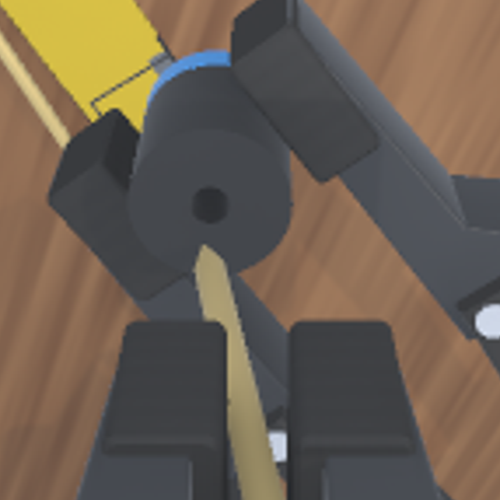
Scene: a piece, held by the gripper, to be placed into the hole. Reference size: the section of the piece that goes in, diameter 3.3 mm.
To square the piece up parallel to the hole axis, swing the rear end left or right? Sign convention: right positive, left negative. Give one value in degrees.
-8.7
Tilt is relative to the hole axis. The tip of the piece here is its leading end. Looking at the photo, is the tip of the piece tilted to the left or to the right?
To the left.
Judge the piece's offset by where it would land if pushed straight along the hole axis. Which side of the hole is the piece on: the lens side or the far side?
the far side
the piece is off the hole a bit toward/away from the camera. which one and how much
away, 5 mm
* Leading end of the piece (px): [204, 246]
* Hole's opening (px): [210, 205]
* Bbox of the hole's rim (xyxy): [190, 187, 230, 223]
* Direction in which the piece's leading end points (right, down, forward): [-0.13, -0.53, 0.84]
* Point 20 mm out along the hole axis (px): [202, 302]
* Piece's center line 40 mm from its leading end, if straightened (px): [185, 487]
